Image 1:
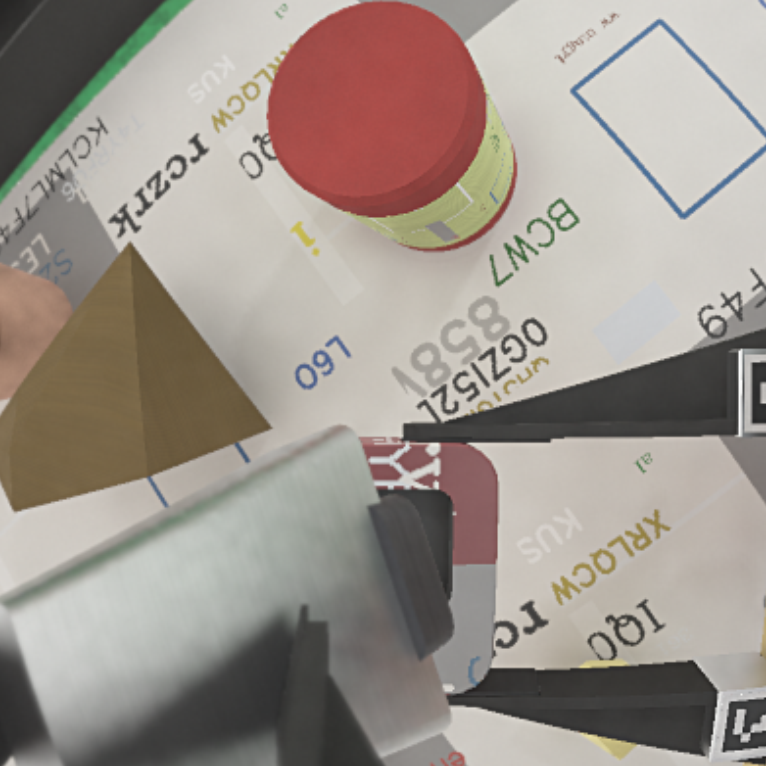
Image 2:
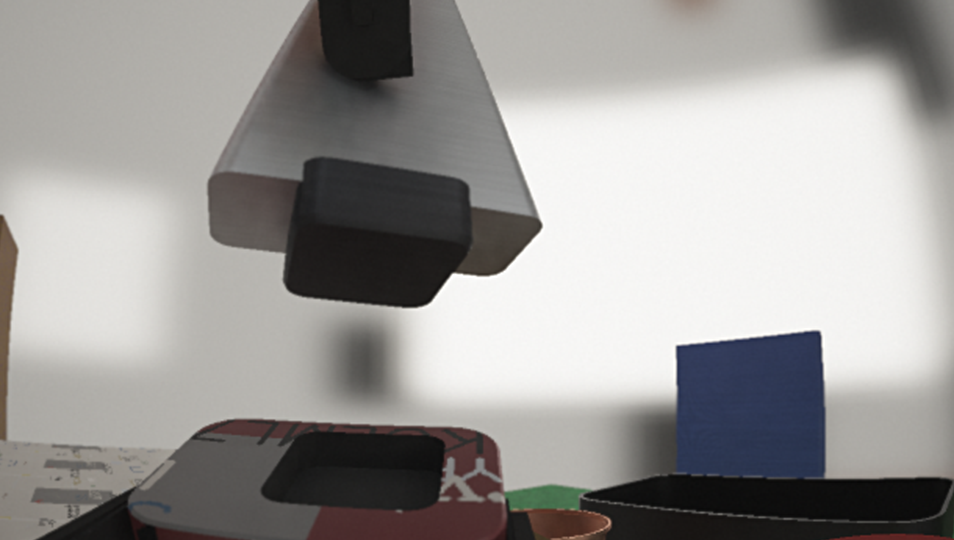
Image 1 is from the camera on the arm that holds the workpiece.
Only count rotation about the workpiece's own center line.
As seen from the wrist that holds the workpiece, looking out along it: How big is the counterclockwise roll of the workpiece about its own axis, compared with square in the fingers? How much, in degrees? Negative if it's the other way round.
22
